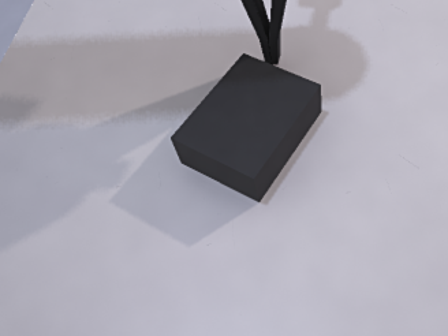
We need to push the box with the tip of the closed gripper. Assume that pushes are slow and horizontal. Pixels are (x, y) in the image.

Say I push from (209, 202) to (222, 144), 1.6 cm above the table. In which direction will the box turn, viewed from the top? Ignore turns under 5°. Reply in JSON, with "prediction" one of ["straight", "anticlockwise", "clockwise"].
{"prediction": "clockwise"}
